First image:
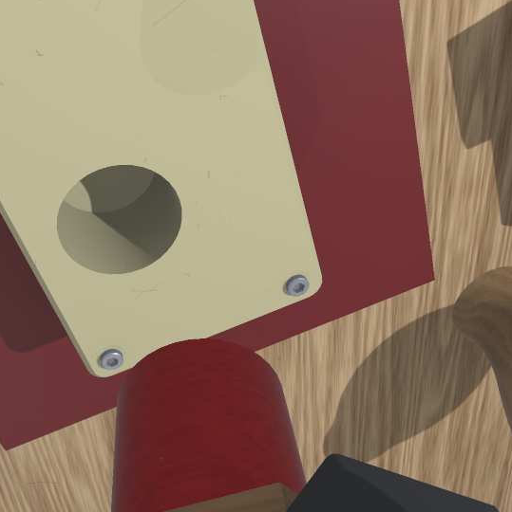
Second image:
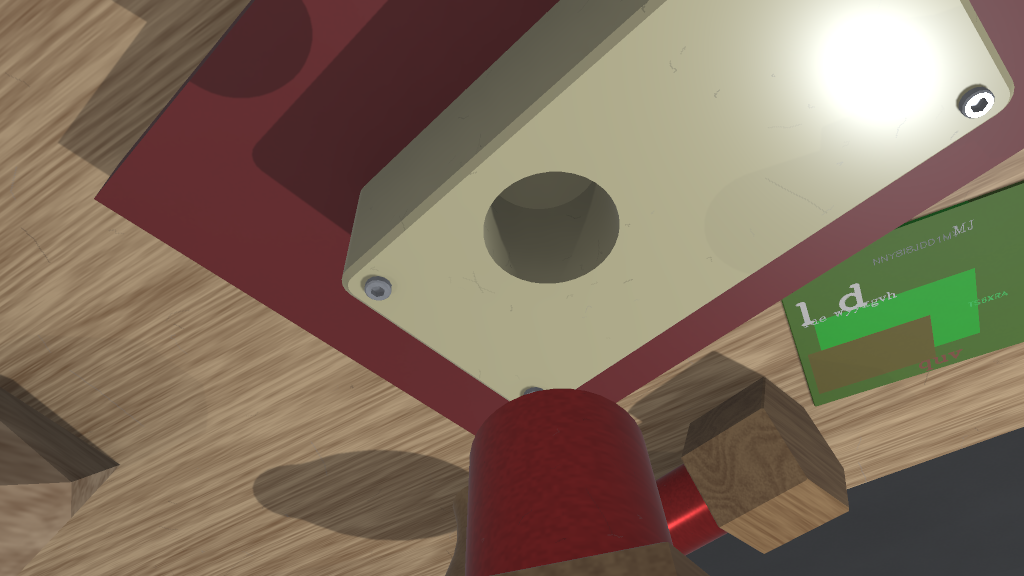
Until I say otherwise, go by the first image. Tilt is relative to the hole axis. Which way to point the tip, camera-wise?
Toward the camera.
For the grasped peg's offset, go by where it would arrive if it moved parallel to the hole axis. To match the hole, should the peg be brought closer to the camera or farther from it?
Closer
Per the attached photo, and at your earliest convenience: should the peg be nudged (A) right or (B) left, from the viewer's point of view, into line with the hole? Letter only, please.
B
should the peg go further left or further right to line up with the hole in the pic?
further left
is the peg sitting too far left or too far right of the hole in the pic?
too far right
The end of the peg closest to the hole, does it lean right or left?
It leans right.
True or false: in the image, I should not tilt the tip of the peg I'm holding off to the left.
False
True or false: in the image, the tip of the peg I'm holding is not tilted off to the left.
True
